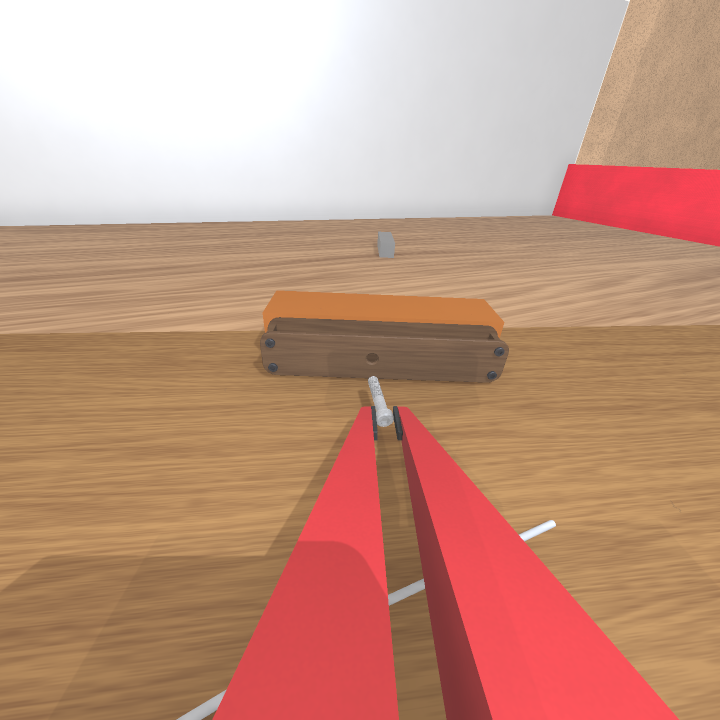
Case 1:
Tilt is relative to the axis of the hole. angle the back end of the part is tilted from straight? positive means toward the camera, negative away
-5°

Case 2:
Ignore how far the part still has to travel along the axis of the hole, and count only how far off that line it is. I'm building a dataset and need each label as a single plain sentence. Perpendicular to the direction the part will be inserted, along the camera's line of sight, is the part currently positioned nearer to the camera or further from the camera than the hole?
It is positioned further from the camera.

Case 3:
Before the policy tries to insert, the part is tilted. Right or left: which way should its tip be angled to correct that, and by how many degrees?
Right, 9 degrees
